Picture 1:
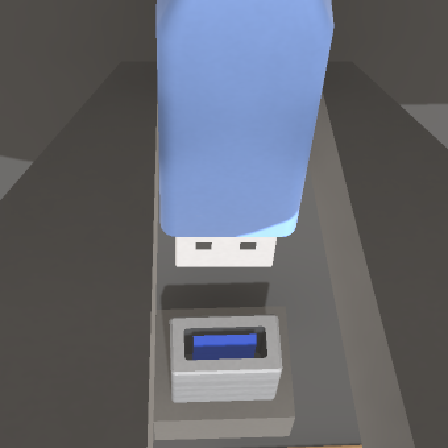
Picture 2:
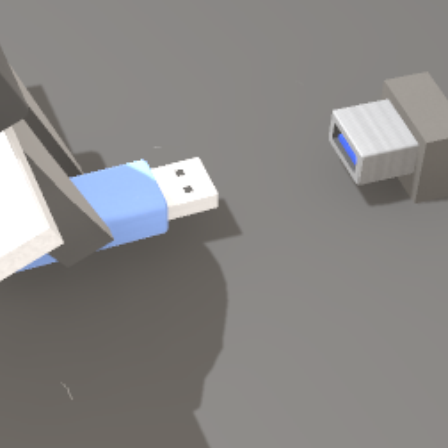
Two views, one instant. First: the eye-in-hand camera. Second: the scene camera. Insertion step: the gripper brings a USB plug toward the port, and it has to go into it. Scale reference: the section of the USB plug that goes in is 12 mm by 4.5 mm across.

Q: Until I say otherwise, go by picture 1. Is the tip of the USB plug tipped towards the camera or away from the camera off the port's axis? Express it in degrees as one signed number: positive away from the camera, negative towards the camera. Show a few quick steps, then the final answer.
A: If it were straight, the USB plug would be seen about 24° from end-on
It's seen about 28° from end-on
Its rear end leans 28 - 24 = 4° away from the camera, so its tip points towards the camera
Final answer: -4
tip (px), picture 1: (223, 251)
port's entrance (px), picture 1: (225, 343)
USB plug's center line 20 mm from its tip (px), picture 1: (230, 165)
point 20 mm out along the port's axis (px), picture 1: (231, 292)
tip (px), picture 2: (208, 181)
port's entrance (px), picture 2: (344, 147)
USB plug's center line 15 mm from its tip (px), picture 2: (143, 198)
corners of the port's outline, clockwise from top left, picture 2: (334, 122), (357, 157), (354, 173), (332, 138)
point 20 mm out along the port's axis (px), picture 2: (263, 165)
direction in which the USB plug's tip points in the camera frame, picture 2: [0.90, -0.26, 0.35]
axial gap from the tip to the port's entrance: 33.6 mm
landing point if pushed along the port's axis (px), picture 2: (347, 152)
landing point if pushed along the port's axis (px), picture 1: (215, 343)
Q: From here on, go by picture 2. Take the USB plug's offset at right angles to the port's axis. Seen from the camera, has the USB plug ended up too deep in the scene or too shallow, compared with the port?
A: Too shallow
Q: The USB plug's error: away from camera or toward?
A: Toward the camera.
